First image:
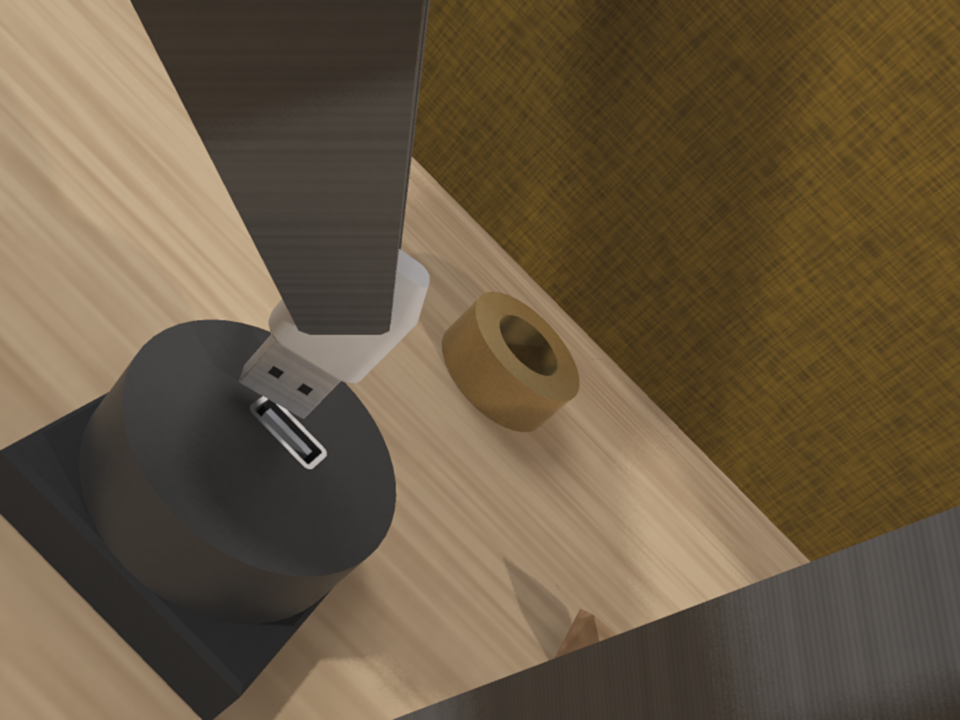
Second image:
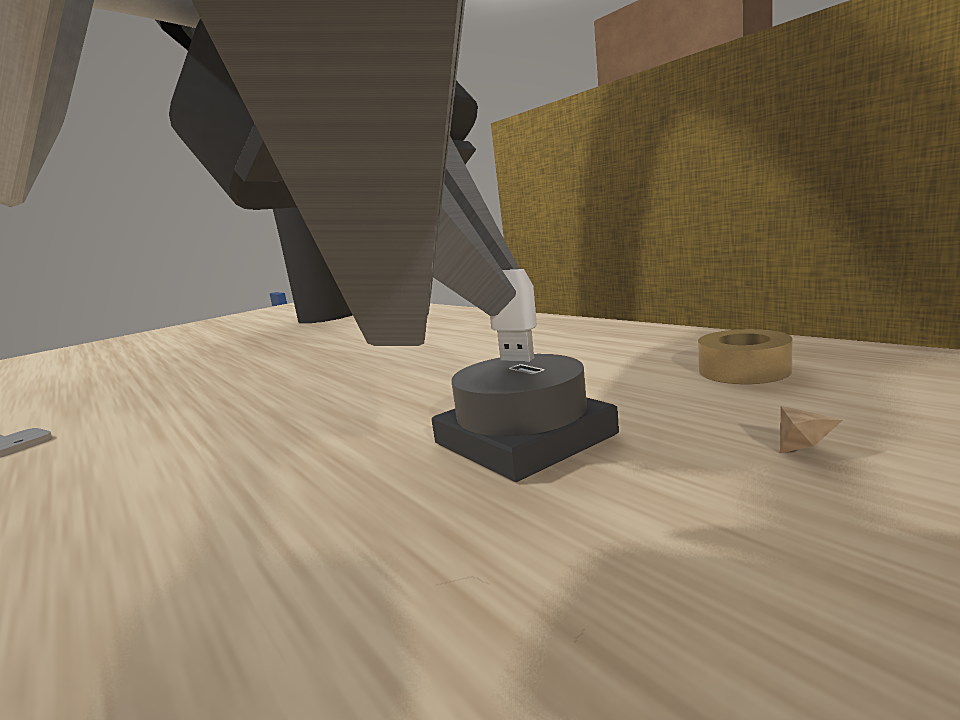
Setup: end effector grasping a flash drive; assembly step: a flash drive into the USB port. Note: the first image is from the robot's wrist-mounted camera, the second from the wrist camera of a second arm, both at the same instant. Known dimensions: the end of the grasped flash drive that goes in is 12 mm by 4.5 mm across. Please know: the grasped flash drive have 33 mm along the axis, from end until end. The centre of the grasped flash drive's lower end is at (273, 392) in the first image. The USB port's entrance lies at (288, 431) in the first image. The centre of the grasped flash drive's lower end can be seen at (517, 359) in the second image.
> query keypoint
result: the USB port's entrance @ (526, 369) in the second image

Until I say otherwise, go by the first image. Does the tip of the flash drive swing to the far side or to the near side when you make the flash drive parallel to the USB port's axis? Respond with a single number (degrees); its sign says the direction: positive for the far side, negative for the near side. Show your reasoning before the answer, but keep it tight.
If it were straight, the flash drive would be seen about 50° from end-on
It's seen about 50° from end-on
Its upper end leans 50 - 50 = 0°
Final answer: 0
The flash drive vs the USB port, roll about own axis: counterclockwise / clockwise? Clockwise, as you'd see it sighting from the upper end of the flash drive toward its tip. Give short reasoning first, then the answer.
Across its tip, its midline runs from (240, 373) to (305, 410)
Matched to the USB port, that would run from (247, 365) to (300, 419)
So it's rolled about 25° counterclockwise
Final answer: counterclockwise
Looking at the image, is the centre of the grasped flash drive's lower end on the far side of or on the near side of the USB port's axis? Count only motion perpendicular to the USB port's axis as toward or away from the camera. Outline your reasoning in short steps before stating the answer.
The first image: tip at (273, 392), USB port at (288, 431)
The second image: tip at (517, 359), USB port at (526, 369)
Let g be the gap along the axis, d the offset away from the first image's camera, and s the offset to the right in the first image
s ≈ -5.8 mm
In the first image it looks 2.9 mm out along the axis: 0.75 g + 0.66 d + 0.02 s = 2.9
In the second image it looks -2.9 mm across the axis (right is positive): 0.69 d + 0.72 s = -2.9
Solving: g = 2.4 mm, d = 1.8 mm
Final answer: far side
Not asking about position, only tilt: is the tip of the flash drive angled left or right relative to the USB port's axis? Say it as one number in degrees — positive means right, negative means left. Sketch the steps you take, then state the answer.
Tip at (273, 392)
10 mm back along its center line: (308, 355)
If it were straight, that would be at (307, 354)
The difference has a component of 1.0 px right
At about 6.59 px/mm, that's 1.0 / 6.59 = 0.2 mm
Its upper end leans asin(0.2 / 10) = 1° that way, so its tip points left
Final answer: -1
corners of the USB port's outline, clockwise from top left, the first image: (253, 409), (270, 397), (322, 452), (307, 465)
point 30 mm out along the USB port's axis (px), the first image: (399, 312)
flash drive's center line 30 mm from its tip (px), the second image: (508, 278)
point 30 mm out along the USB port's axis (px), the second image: (517, 286)
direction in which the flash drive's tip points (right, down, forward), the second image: [0.12, 0.96, 0.26]
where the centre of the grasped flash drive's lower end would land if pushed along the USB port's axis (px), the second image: (518, 365)
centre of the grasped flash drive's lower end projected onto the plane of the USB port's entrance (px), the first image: (266, 401)
